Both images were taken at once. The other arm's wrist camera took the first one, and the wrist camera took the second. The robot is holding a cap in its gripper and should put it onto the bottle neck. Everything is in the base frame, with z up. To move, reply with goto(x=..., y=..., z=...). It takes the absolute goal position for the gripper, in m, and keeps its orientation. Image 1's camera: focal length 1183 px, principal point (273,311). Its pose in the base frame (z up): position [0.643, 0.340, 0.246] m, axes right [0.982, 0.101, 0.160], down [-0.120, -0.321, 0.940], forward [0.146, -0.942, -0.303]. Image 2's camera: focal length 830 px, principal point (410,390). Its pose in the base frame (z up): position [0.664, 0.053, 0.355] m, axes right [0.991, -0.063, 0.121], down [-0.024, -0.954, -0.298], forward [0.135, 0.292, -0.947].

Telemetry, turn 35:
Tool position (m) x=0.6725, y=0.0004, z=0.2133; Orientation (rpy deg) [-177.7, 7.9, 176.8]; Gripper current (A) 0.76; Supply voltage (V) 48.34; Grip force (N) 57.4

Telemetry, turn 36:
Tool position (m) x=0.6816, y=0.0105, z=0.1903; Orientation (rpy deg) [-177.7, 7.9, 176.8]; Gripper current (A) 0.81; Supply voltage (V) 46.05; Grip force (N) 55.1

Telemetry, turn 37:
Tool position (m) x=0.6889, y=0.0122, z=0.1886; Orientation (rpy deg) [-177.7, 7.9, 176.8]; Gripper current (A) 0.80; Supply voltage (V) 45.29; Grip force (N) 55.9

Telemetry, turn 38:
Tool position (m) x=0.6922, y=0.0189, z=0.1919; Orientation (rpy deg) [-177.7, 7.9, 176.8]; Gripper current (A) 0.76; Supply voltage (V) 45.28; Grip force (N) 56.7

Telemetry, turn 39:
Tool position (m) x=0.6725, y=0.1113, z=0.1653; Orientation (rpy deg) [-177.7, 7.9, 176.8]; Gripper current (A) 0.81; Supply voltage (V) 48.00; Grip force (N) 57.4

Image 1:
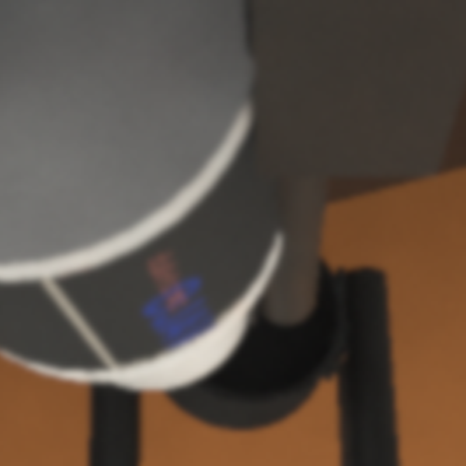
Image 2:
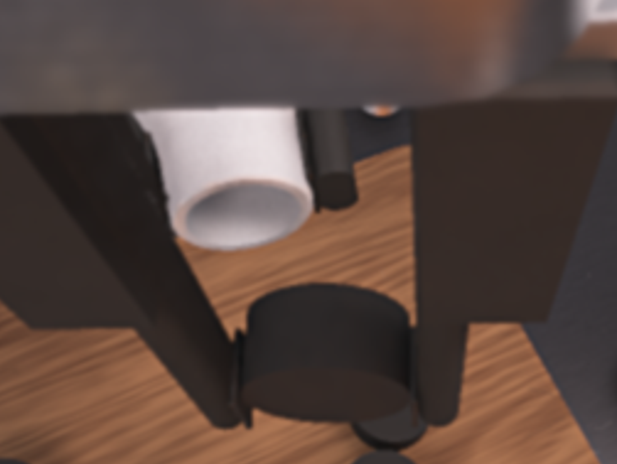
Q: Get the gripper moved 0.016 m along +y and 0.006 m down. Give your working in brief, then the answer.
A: Now at x=0.6725, y=0.1113, z=0.1653
Move by x=0.0000, y=0.0160, z=-0.0060
x: 0.6725 + 0.0000 = 0.6725
y: 0.1113 + 0.0160 = 0.1273
z: 0.1653 - 0.0060 = 0.1593
Final answer: goto(x=0.6725, y=0.1273, z=0.1593)
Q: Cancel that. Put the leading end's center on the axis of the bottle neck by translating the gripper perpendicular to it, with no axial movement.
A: goto(x=0.6583, y=0.1088, z=0.1693)
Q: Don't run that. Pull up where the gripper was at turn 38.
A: x=0.6922, y=0.0189, z=0.1919
